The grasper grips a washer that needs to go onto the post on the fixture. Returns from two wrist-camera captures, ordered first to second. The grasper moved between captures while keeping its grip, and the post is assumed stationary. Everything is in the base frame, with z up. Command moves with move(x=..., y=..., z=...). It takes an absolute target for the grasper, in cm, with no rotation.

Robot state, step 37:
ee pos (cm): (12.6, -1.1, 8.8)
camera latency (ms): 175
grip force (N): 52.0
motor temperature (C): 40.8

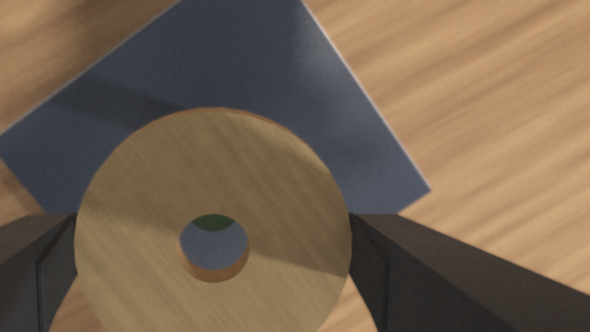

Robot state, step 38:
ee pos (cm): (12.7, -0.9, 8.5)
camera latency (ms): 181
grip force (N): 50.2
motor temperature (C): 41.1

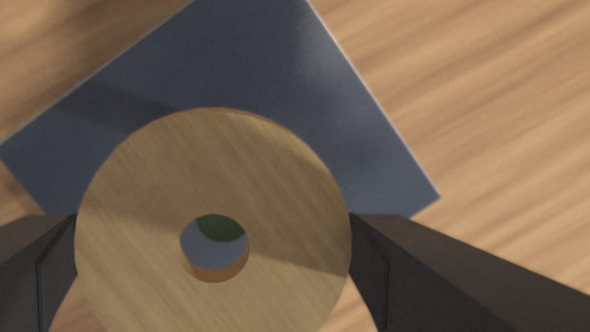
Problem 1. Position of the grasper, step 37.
(12.6, -1.1, 8.8)
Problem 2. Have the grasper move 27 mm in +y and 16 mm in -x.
move(x=11.1, y=1.8, z=8.5)
